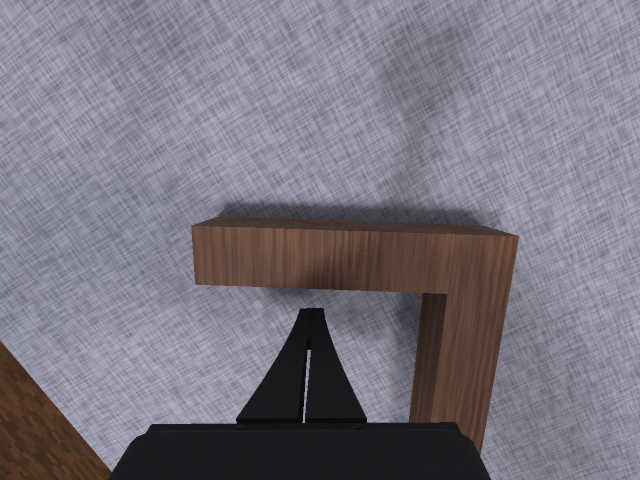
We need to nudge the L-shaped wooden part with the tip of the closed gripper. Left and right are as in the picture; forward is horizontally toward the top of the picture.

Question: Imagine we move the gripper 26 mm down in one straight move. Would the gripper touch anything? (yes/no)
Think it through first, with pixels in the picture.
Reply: Path of the gripper's tip: [312, 311] to [314, 292]
Height above the table: 15 mm to -11 mm
After 16 mm, a finger hits the table at [314, 304].
Answer: yes

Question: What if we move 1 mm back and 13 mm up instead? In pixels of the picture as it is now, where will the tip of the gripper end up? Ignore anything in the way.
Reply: [310, 325]
